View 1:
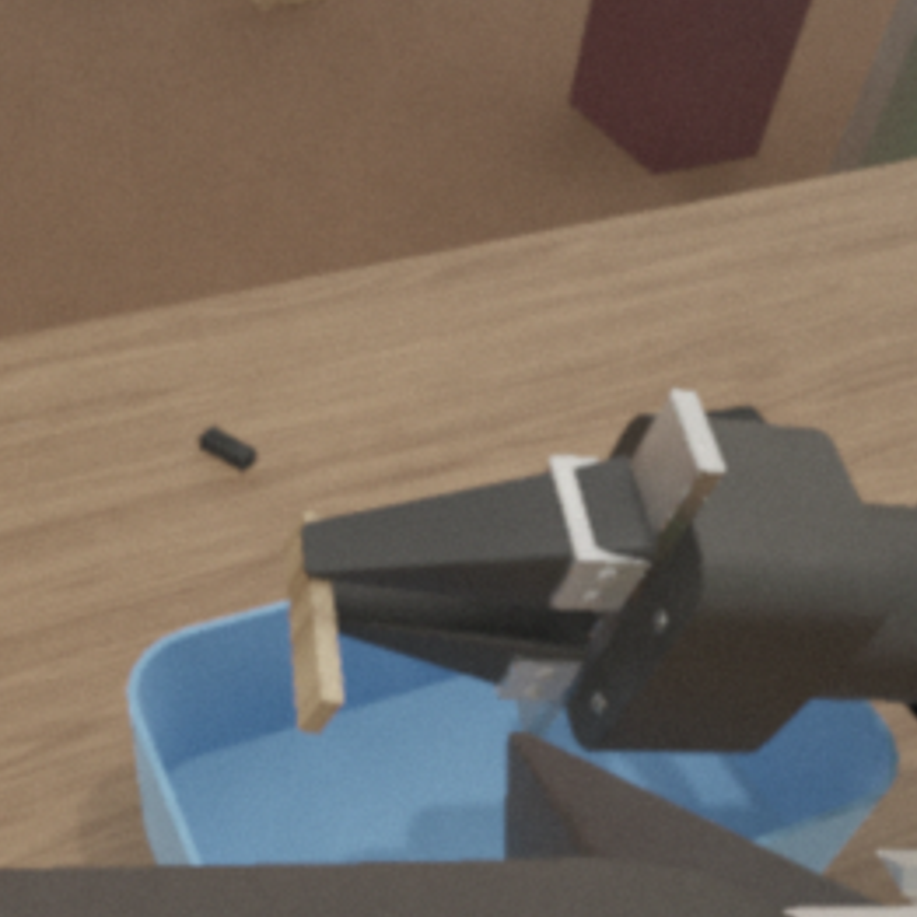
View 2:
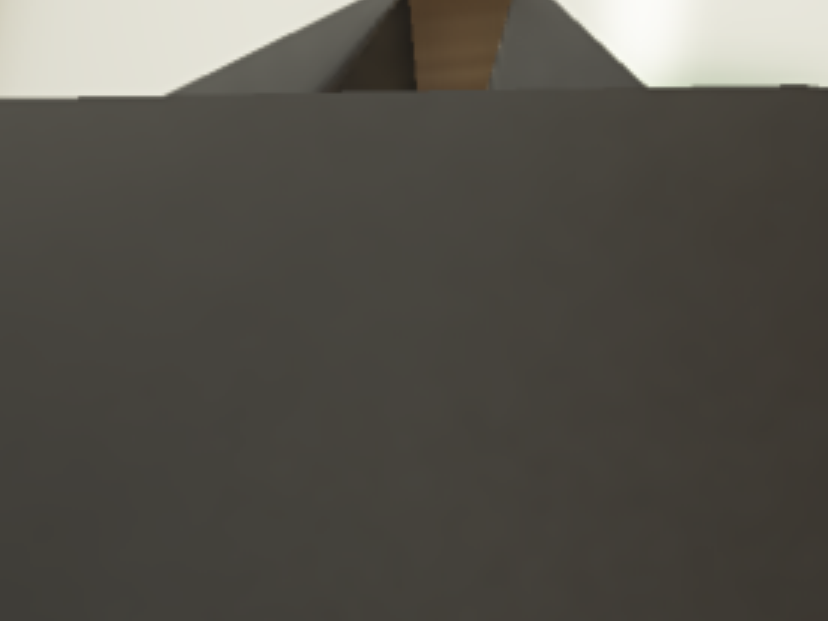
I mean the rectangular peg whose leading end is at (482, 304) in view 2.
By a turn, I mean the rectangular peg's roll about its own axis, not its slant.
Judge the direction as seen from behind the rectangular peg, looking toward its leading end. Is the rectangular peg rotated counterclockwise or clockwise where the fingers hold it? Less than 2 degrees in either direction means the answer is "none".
Counterclockwise
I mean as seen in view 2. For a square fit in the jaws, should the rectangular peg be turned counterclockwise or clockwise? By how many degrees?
11.6 degrees clockwise
